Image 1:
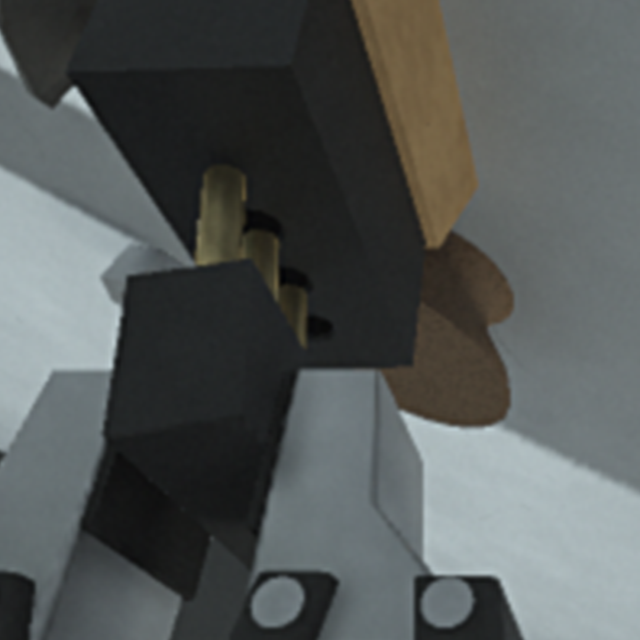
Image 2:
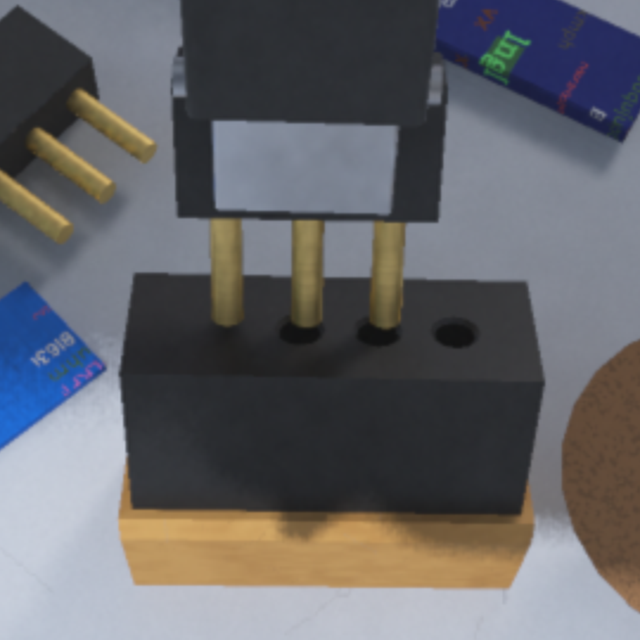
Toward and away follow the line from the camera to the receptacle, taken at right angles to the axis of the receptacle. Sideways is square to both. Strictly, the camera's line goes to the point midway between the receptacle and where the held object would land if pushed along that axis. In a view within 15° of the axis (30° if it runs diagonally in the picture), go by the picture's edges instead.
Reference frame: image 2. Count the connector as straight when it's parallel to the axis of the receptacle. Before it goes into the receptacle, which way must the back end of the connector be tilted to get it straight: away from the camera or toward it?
The back end must be tilted 8° toward the camera.
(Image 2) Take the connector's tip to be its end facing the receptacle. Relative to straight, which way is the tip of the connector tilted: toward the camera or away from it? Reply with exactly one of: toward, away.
toward
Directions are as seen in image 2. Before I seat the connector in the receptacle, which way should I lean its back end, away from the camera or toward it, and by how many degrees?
Toward the camera, by 8 degrees.
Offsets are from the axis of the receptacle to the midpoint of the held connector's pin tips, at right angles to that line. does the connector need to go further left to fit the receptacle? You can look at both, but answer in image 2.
no
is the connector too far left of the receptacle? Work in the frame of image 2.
yes
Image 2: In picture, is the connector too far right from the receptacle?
No
